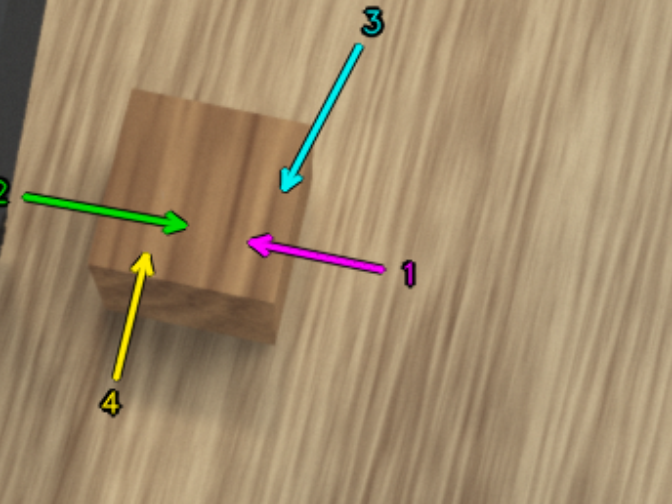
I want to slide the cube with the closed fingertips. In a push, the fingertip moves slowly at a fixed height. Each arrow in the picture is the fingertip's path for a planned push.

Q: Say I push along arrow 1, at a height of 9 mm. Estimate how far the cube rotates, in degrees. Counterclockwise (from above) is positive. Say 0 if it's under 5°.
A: 0
